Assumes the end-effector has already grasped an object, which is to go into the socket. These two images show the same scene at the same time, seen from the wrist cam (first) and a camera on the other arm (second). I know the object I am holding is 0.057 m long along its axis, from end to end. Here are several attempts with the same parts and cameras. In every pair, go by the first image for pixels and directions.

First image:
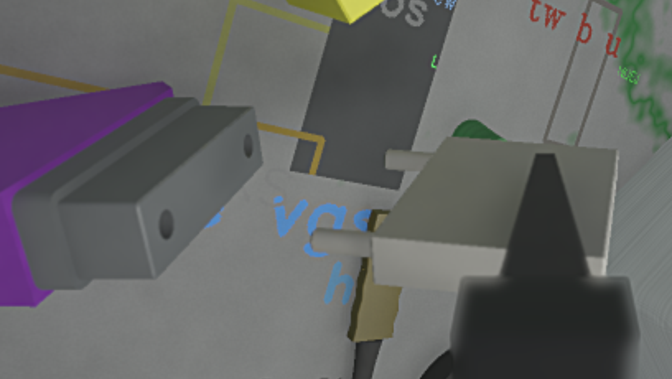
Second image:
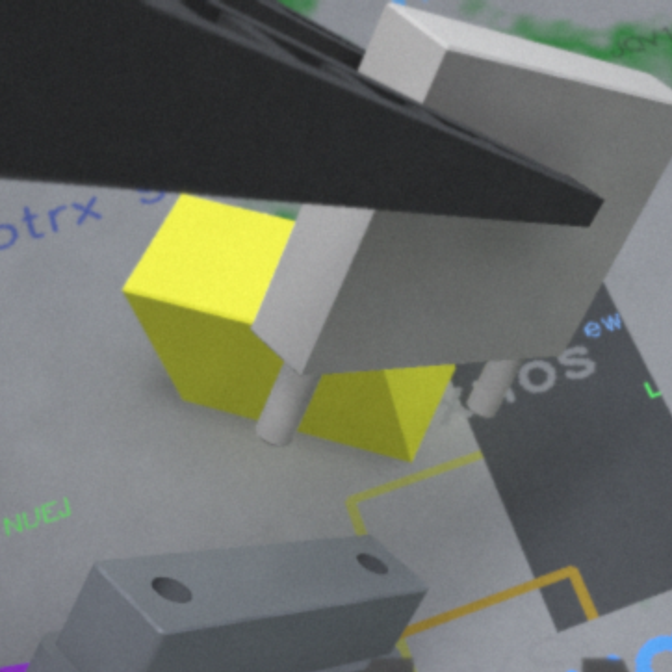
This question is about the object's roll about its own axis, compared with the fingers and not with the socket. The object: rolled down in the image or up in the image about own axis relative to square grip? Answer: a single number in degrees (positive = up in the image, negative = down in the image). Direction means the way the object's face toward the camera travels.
0
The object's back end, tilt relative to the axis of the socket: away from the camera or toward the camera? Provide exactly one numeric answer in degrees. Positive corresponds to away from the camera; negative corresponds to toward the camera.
-6
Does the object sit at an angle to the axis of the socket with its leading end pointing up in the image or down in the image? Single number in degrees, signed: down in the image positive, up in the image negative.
-5
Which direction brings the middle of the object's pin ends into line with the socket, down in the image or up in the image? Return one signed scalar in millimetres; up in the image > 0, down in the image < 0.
3.0
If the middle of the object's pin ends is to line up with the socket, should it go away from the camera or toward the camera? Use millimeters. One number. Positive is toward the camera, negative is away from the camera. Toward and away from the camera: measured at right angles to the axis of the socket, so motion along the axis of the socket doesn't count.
1.2
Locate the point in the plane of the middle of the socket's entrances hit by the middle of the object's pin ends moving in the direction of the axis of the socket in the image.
(215, 194)

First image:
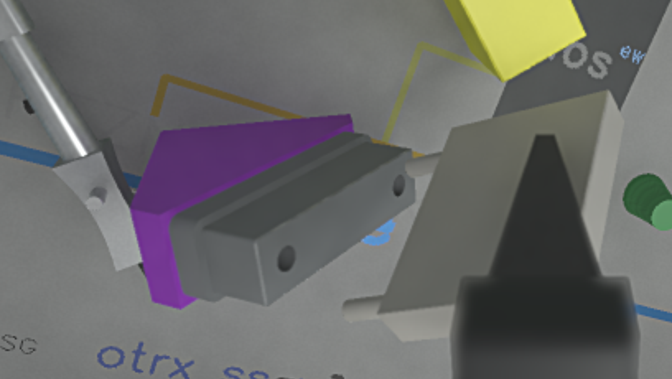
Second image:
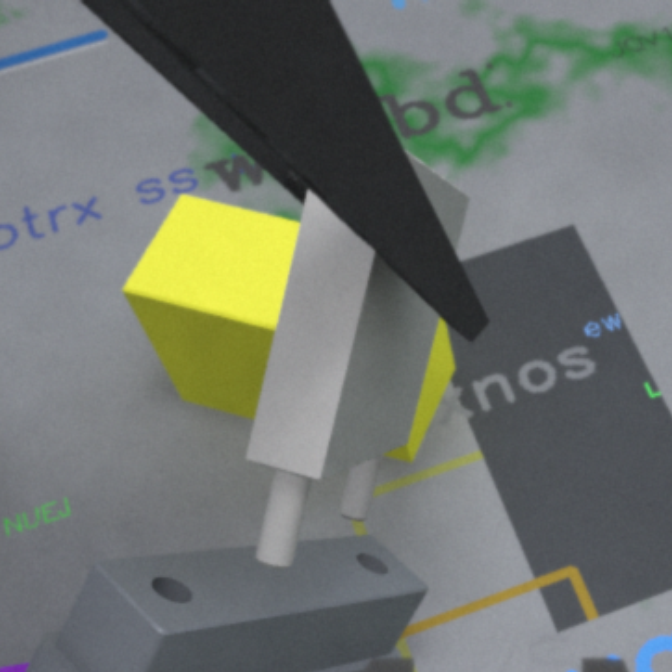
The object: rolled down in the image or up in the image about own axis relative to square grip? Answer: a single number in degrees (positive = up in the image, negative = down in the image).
-25
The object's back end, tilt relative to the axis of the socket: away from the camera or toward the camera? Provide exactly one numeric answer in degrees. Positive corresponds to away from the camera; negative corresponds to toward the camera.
-8
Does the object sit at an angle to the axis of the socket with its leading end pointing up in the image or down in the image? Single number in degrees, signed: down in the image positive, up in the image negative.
17
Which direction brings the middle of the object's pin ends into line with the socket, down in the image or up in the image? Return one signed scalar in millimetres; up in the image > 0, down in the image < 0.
2.2
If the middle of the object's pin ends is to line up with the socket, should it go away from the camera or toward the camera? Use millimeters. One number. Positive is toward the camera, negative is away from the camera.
1.1
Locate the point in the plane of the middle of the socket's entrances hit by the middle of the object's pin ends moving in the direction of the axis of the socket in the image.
(349, 227)

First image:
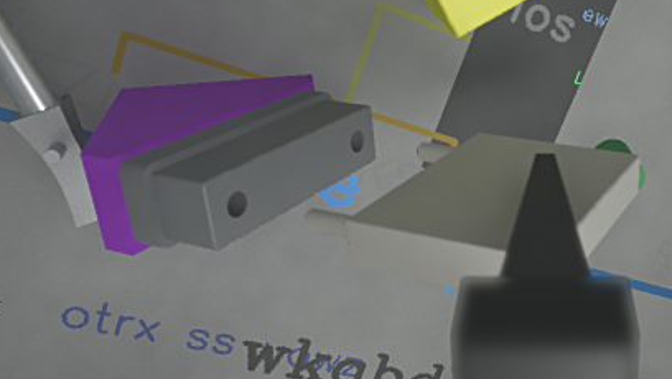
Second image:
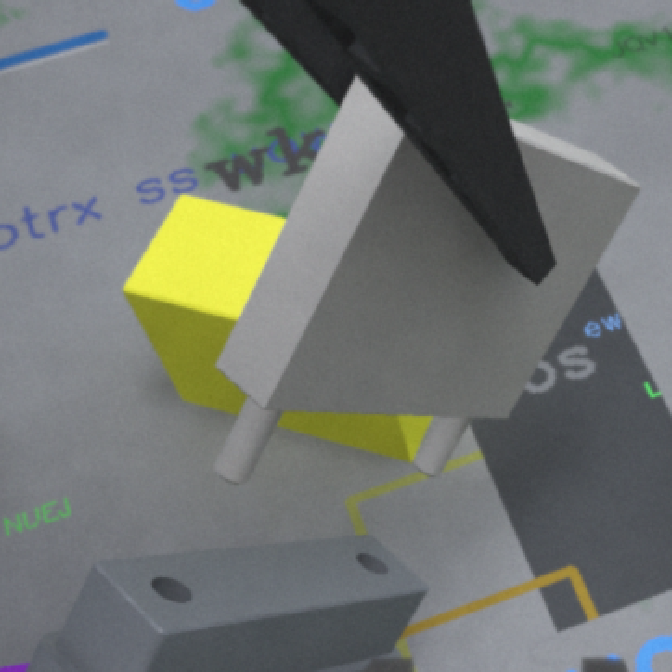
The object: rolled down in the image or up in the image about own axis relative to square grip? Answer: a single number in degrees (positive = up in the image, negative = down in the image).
0
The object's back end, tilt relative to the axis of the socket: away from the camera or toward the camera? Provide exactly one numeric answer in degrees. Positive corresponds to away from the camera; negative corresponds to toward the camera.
0
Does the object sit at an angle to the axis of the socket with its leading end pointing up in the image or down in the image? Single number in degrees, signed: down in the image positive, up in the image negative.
0
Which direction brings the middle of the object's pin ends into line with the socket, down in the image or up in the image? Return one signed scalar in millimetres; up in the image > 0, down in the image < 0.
0.0
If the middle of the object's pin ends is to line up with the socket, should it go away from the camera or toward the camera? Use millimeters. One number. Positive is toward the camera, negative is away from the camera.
0.0
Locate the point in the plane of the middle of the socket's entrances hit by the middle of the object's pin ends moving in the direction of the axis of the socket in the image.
(303, 170)

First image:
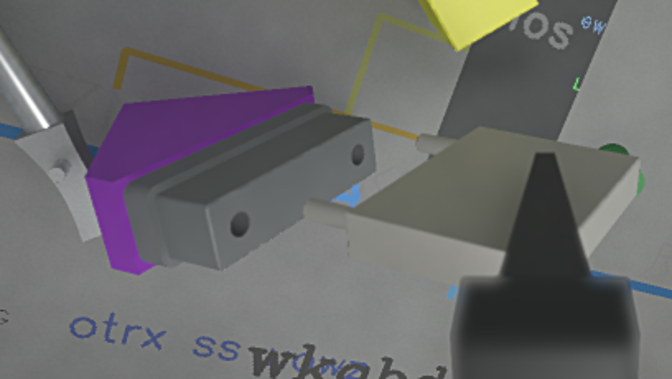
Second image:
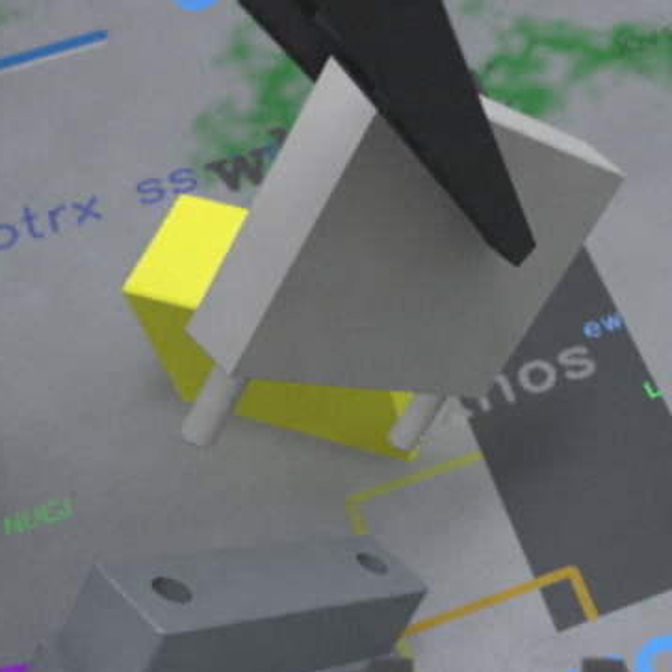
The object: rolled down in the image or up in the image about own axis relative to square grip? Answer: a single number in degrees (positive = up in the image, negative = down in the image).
0
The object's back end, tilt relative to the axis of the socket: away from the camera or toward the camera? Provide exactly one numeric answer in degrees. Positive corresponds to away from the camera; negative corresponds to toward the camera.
2
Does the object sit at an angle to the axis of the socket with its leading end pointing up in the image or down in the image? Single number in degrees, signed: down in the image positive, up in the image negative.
-3
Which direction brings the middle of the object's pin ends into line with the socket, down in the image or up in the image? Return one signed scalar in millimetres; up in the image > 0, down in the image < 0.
-6.1
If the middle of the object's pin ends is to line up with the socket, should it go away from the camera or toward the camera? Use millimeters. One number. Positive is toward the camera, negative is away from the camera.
-3.5
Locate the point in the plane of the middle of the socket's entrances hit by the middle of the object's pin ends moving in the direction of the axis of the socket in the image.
(300, 160)

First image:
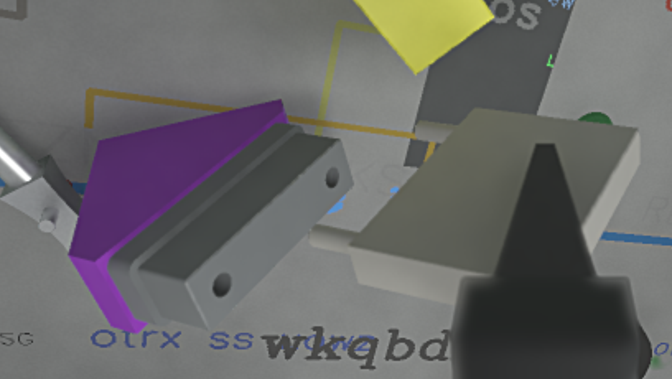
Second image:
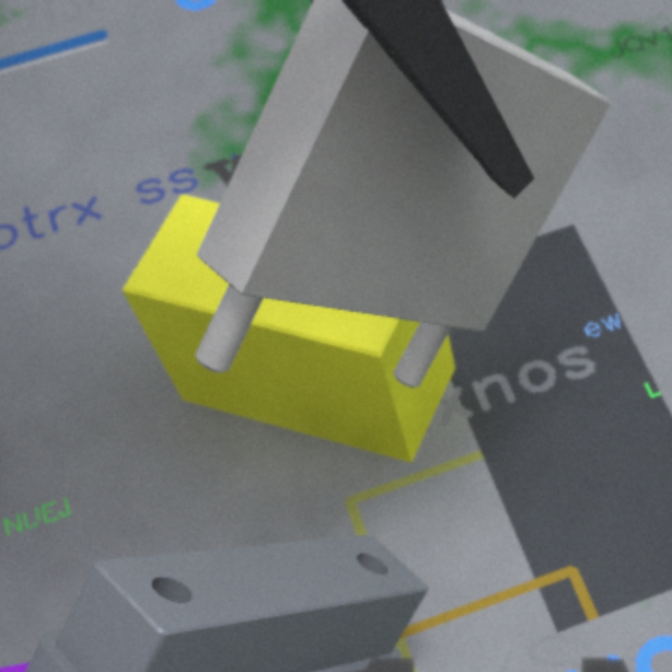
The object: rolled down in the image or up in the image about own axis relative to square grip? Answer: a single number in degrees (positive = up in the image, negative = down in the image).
-13
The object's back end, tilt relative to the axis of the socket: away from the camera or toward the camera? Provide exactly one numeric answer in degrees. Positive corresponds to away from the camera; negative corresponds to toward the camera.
0
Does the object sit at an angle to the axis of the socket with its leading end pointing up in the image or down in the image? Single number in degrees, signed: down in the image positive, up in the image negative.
0
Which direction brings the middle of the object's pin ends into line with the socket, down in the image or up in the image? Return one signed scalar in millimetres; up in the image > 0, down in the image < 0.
-15.7
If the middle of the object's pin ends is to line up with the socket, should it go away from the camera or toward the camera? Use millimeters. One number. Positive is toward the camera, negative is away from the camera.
-6.2
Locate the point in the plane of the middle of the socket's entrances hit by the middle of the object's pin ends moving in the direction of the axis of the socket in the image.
(278, 161)
